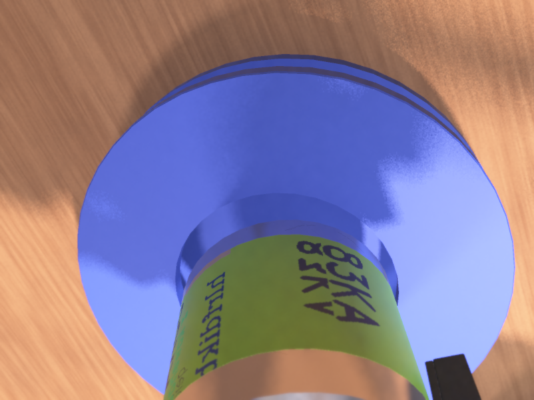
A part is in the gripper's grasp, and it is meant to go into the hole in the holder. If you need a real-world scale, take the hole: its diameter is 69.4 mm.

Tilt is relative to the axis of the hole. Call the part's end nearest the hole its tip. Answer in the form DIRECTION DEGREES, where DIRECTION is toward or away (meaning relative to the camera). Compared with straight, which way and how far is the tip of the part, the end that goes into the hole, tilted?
toward 2
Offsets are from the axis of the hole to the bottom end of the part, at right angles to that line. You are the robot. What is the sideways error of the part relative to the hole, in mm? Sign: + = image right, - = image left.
+1 mm
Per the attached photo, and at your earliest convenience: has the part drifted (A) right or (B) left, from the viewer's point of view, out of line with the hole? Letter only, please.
A
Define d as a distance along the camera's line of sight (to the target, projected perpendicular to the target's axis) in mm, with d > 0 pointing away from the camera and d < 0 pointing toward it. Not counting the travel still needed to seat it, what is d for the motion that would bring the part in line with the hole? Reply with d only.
2
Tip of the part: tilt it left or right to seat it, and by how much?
Right by 8°
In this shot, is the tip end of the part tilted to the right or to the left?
It's tilted to the left.
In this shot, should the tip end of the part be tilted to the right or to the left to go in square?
It should be tilted to the right.
